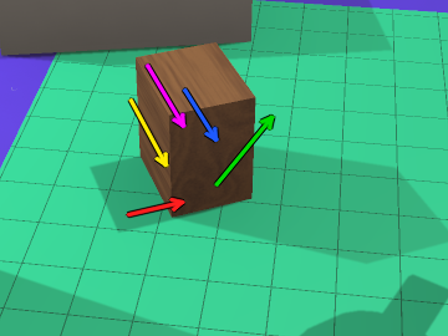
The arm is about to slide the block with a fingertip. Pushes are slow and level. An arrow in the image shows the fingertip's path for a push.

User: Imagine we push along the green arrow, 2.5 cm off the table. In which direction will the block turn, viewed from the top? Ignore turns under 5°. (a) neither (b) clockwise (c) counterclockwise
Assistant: c
